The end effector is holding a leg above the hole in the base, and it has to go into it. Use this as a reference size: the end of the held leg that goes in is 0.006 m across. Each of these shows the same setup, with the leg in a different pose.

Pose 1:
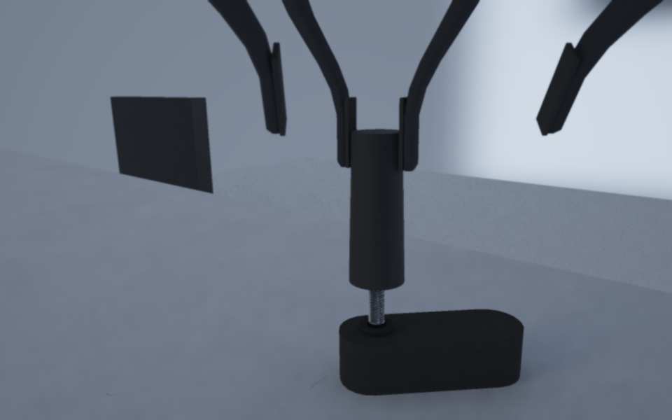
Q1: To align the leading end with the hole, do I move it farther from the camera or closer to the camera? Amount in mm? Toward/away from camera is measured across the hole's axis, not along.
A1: 0 mm
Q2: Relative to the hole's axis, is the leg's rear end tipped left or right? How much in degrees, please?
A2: 0°
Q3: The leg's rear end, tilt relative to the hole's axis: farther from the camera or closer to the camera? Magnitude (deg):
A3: 0°
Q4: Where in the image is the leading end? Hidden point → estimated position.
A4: (376, 321)
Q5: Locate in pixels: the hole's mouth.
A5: (376, 323)

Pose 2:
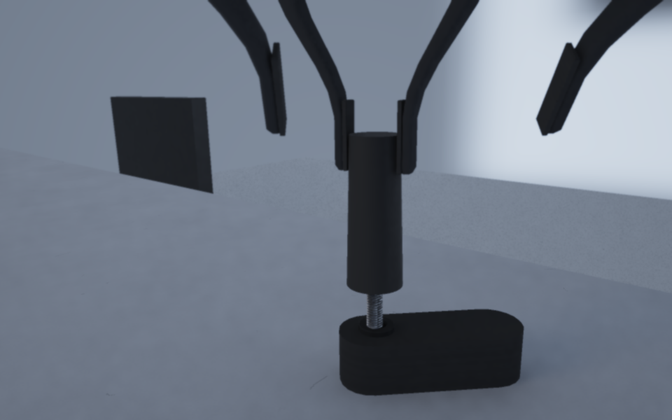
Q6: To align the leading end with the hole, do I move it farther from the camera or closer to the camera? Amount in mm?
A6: Farther, 2 mm
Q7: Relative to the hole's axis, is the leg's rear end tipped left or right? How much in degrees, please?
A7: 0°
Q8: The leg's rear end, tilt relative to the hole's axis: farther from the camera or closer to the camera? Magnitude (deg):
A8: 0°
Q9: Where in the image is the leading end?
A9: (374, 325)
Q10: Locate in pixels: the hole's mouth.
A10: (376, 323)

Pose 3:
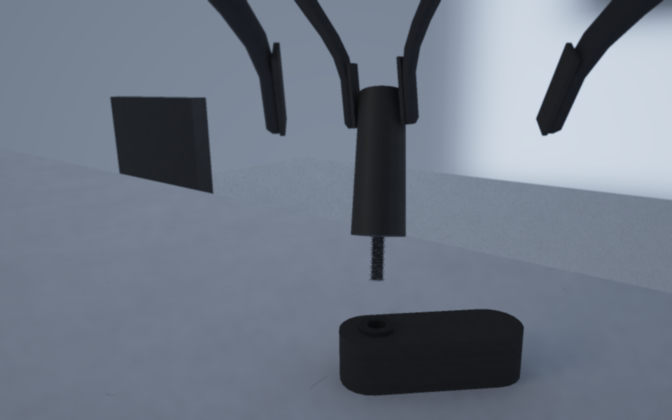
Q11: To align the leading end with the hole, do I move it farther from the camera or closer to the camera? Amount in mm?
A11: 0 mm
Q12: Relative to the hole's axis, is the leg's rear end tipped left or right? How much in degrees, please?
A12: Right, 2°
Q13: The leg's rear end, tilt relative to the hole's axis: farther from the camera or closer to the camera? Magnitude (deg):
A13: Farther, 20°
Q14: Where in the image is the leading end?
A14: (376, 281)
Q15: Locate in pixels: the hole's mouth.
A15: (376, 323)
